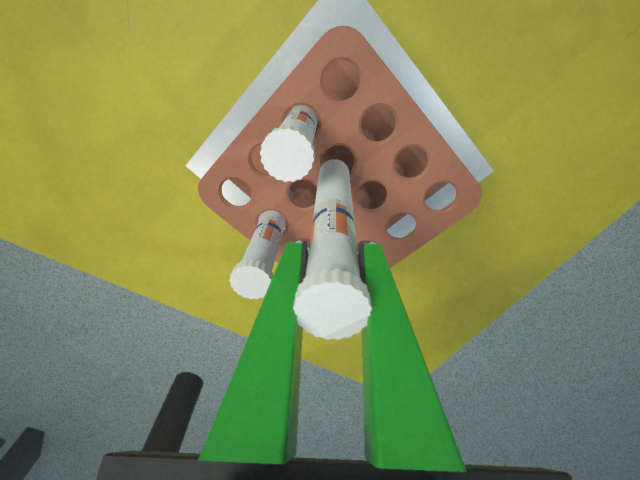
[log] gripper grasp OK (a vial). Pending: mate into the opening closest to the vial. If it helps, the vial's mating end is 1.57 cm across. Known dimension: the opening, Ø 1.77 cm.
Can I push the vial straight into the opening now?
No. Move the vial 2 mm right and 3 mm towards the camera. Then slide it straight in.
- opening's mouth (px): [338, 162]
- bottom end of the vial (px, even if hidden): [334, 173]
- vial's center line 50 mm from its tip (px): [333, 216]
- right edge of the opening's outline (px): [354, 161]
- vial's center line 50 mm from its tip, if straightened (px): [333, 216]
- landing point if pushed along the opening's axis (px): [334, 167]
